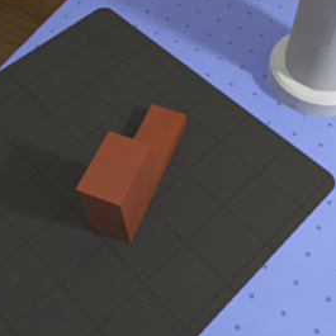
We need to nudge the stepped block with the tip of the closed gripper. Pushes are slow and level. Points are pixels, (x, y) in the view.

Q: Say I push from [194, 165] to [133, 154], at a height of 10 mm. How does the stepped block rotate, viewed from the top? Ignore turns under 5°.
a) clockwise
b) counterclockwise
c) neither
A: b
